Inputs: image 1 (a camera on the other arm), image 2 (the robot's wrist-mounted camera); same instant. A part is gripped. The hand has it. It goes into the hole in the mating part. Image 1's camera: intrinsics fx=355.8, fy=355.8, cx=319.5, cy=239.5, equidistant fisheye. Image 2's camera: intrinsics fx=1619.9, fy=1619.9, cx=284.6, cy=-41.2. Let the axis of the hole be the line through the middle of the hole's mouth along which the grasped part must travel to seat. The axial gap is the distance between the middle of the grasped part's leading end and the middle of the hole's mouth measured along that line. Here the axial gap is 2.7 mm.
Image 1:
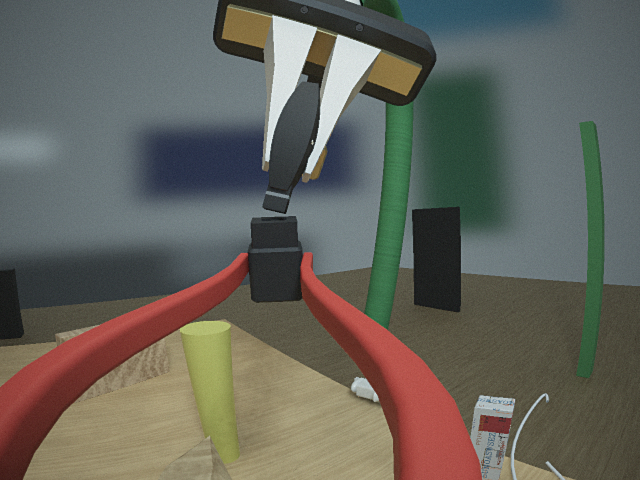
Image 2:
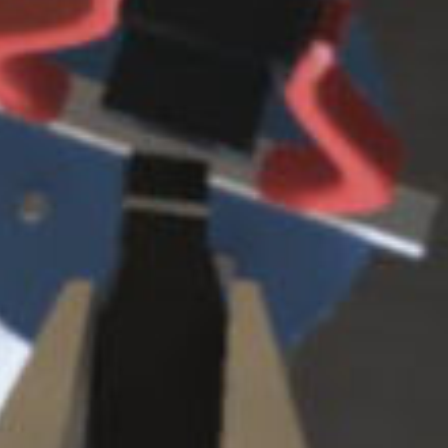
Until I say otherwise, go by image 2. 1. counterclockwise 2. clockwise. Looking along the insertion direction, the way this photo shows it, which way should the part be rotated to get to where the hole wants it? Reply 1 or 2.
1

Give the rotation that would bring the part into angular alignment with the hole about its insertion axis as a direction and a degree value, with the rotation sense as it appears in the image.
anticlockwise 15 deg

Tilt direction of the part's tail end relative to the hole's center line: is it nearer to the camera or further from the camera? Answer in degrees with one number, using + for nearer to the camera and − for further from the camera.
21

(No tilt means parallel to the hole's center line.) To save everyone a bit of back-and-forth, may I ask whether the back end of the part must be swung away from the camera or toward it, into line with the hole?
Away

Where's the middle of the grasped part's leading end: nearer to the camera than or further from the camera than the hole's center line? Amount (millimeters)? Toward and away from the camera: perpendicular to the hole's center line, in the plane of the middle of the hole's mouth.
nearer, 2 mm

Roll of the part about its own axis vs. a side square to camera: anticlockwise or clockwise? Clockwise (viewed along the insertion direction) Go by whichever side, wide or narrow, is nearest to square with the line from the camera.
clockwise

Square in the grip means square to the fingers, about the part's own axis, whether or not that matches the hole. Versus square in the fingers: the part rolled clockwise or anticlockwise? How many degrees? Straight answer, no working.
clockwise, 17°

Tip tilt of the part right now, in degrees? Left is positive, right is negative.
+15°

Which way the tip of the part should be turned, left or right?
It should be turned to the right.
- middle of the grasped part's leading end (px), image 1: (274, 210)
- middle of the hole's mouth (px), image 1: (274, 219)
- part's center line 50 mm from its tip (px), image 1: (310, 86)
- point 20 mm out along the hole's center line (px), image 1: (272, 160)
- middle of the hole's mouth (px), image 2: (175, 136)
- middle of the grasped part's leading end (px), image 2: (166, 161)
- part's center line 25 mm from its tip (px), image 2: (155, 412)
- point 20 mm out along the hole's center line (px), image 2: (110, 331)
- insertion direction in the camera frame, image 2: [0.31, -0.93, 0.22]
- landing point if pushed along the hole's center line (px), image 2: (175, 135)
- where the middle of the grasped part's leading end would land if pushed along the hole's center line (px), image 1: (274, 218)

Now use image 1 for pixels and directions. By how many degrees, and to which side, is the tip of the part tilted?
17° to the left

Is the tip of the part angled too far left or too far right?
Too far left
